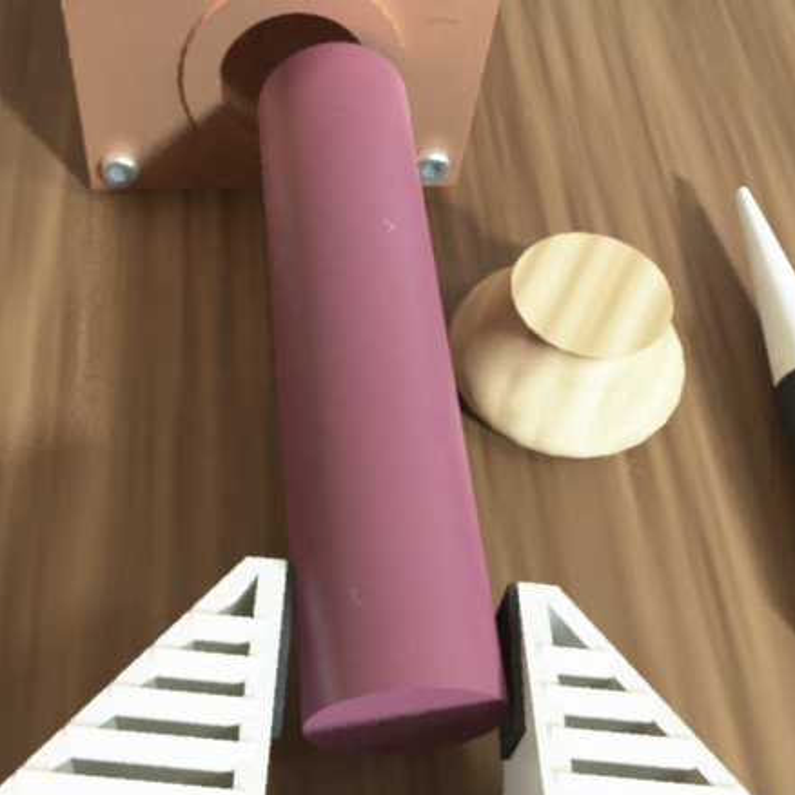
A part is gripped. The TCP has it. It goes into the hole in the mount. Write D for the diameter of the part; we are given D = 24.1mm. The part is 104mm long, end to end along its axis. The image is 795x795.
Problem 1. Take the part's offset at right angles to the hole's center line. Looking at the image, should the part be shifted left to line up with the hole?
Yes

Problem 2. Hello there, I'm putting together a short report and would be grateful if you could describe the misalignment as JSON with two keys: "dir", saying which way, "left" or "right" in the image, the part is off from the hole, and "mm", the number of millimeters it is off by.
{"dir": "right", "mm": 6}

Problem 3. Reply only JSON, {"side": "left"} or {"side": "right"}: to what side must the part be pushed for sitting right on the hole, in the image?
{"side": "left"}

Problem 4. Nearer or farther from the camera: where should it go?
nearer

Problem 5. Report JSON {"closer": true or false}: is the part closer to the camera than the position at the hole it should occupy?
{"closer": false}

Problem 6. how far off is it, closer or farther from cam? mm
farther, 4 mm
